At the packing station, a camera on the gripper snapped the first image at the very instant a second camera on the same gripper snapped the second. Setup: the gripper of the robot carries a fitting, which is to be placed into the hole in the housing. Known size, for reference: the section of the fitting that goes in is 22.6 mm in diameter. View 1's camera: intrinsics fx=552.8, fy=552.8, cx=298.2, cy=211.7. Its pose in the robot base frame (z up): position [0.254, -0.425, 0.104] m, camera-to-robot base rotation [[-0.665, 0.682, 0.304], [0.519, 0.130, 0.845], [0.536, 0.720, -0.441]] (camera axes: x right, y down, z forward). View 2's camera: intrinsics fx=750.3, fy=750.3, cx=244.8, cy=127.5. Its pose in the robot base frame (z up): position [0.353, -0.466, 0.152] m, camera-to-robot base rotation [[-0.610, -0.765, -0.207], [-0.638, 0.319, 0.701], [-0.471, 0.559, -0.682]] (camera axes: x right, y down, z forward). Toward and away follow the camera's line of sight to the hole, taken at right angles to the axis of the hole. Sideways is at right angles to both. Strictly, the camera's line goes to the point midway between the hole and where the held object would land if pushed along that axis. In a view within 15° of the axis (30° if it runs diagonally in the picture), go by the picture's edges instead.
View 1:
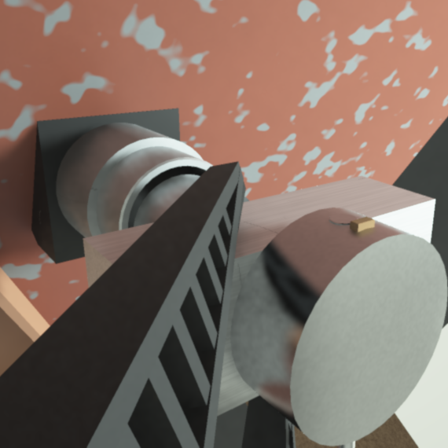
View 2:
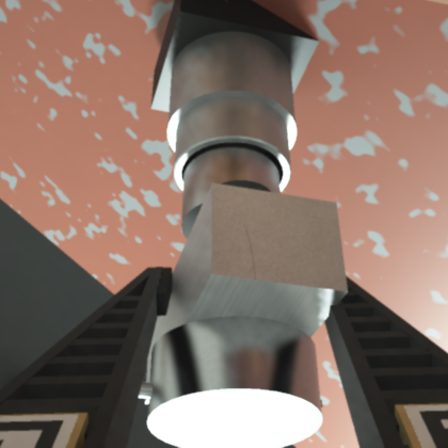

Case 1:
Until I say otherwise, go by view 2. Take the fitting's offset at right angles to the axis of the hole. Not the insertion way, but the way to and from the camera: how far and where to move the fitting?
1 mm farther from the camera
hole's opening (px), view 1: [181, 220]
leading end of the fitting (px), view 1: [180, 223]
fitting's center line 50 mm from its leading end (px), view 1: [339, 319]
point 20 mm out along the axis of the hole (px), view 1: [231, 250]
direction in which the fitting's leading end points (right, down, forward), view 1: [-0.64, -0.28, 0.72]
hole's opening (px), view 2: [232, 175]
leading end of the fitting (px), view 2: [231, 175]
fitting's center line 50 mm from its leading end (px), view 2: [234, 382]
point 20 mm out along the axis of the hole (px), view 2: [233, 247]
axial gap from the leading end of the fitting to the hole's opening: 1 mm
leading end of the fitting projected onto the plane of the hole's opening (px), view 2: [231, 173]
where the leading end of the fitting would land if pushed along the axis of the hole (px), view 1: [178, 222]

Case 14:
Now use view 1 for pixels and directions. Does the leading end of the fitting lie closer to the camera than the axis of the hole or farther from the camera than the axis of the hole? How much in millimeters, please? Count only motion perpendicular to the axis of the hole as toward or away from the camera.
0 mm
